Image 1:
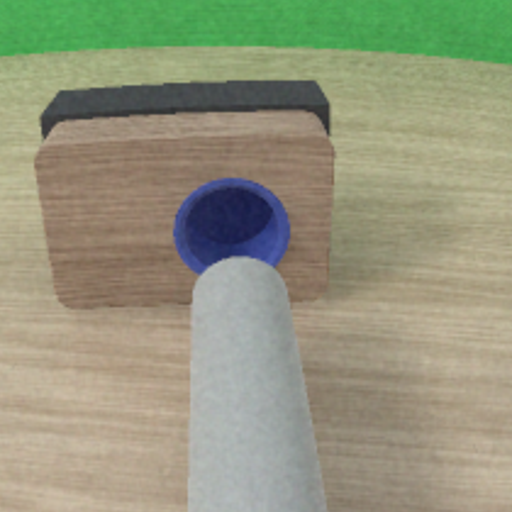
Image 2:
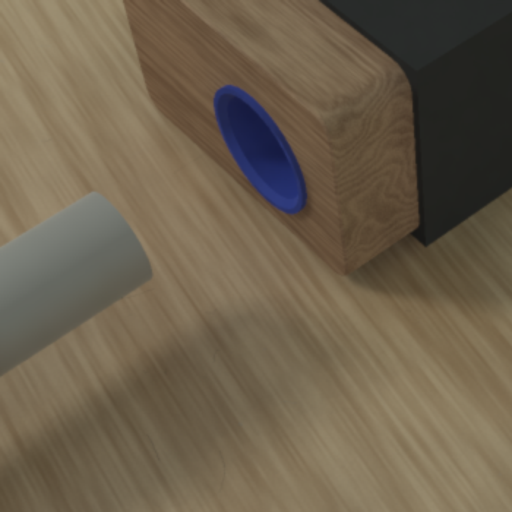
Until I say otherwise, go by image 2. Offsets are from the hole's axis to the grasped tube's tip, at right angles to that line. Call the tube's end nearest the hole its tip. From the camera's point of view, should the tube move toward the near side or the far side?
Toward the far side.
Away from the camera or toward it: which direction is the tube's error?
Toward the camera.
